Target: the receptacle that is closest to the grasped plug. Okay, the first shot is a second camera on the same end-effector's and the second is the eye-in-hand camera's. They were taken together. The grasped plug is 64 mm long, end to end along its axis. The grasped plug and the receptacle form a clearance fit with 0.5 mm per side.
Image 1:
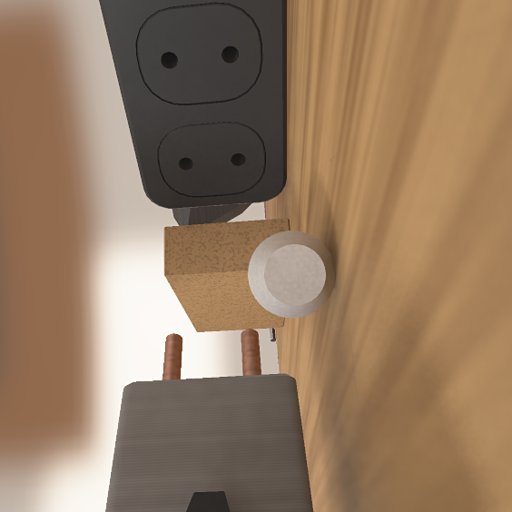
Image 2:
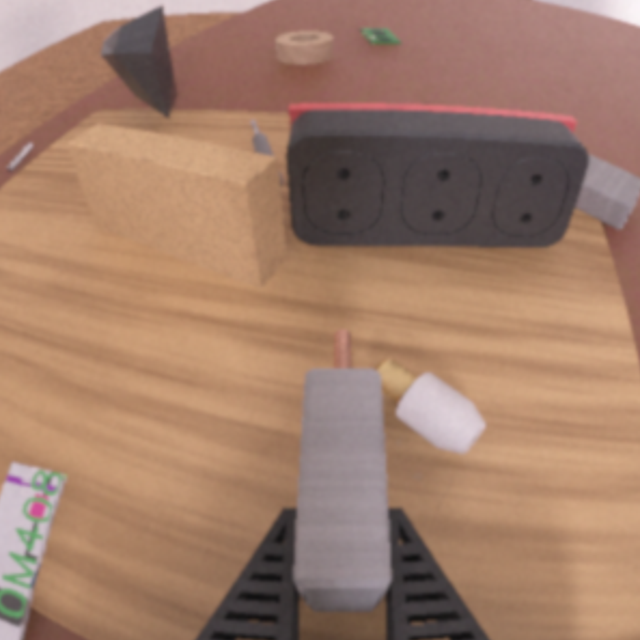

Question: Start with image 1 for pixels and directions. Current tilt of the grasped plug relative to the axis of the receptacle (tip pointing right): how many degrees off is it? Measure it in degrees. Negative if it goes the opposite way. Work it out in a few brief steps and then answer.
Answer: Tip at (211, 335)
30 mm back along its center line: (211, 450)
If it were straight, that would be at (210, 450)
The difference has a component of 0.3 px right
At about 4.79 px/mm, that's 0.3 / 4.79 = 0.1 mm
Its back end leans asin(0.1 / 30) = 0° that way
So: 0

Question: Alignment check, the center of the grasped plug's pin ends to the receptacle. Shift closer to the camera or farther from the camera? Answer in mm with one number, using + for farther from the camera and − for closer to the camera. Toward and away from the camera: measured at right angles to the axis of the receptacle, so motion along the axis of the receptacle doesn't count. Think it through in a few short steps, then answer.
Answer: Image 1: tip at (211, 335), receptacle at (212, 161)
Image 2: tip at (342, 356), receptacle at (343, 195)
Let g be the gap along the axis, d the offset away from image 1's camera, and s the offset to the right in image 1
s ≈ 0.4 mm
In image 1 it looks 42.9 mm out along the axis: 0.55 g + 0.83 d = 42.9
In image 2 it looks -0.2 mm across the axis (right is positive): -0.99 d - 0.11 s = -0.2
Solving: g = 77.8 mm, d = 0.2 mm
So: -0.2

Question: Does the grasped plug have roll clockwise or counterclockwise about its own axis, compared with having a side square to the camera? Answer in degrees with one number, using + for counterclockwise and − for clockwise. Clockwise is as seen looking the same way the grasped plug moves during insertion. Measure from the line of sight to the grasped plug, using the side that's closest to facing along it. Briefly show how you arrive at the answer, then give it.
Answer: Across its tip, its midline runs from (166, 337) to (257, 332)
Square to the camera, that would run from (165, 335) to (257, 335)
So it's rolled about 6° counterclockwise
So: +6
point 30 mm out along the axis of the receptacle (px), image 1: (211, 214)
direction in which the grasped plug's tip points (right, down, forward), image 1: [0.00, -0.69, 0.73]
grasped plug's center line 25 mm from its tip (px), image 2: (342, 438)
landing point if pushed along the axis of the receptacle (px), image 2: (342, 195)
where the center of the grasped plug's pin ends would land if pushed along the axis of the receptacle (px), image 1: (213, 162)
